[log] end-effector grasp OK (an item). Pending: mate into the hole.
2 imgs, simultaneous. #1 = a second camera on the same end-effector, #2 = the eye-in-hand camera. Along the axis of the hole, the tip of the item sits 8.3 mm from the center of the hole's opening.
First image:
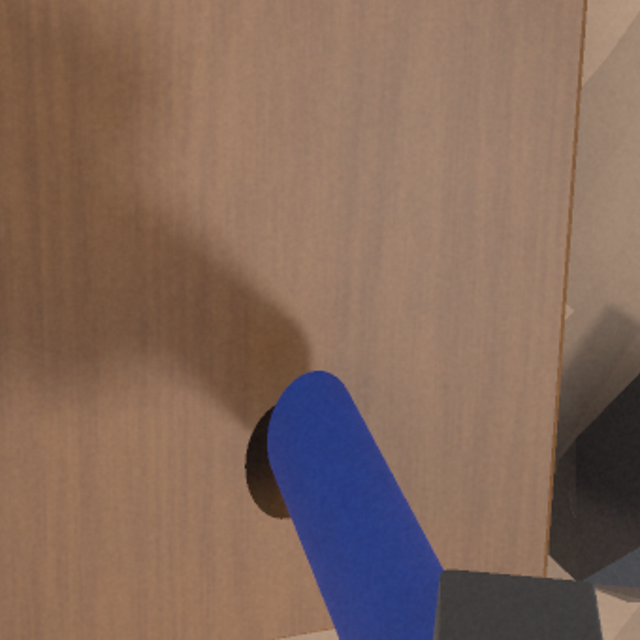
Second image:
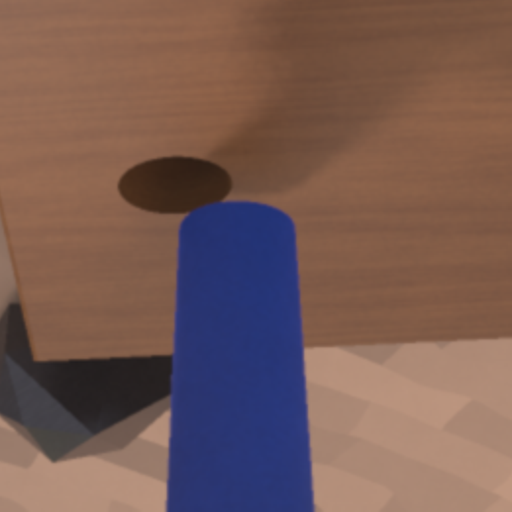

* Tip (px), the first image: (311, 433)
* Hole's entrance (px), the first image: (288, 460)
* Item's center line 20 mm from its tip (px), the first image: (362, 543)
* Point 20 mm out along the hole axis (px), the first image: (335, 565)
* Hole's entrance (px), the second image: (175, 185)
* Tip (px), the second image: (237, 229)
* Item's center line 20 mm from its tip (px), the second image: (238, 356)
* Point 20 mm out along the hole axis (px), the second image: (169, 301)
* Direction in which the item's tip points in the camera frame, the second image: [0.00, -0.56, 0.83]
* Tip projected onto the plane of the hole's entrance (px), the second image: (236, 184)
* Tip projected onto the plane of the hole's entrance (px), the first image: (293, 395)
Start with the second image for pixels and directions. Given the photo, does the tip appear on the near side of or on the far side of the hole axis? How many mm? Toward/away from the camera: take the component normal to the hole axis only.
0 mm
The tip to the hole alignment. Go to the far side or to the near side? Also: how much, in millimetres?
0 mm
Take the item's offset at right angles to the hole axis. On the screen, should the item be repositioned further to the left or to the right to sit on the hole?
It should be repositioned further to the left.
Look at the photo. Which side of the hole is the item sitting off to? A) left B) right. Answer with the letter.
B
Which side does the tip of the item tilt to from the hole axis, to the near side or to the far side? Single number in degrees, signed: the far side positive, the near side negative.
0
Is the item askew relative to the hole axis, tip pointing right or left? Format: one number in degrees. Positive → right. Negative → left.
0
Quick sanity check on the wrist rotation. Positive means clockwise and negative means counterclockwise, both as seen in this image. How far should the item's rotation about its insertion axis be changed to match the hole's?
-3°
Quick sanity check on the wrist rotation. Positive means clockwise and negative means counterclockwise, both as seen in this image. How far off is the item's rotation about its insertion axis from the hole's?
3°
